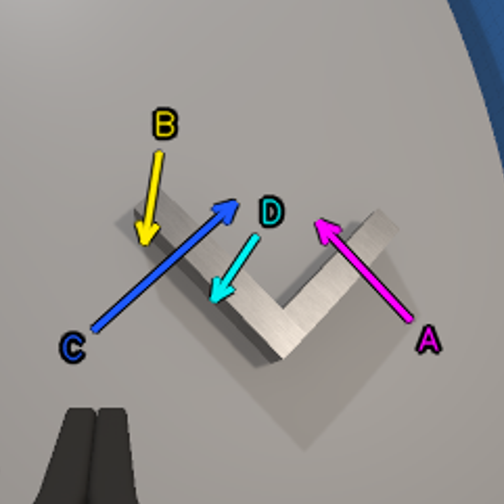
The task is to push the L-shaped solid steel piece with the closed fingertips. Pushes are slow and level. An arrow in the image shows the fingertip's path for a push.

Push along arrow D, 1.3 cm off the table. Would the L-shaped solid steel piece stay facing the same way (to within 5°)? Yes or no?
No
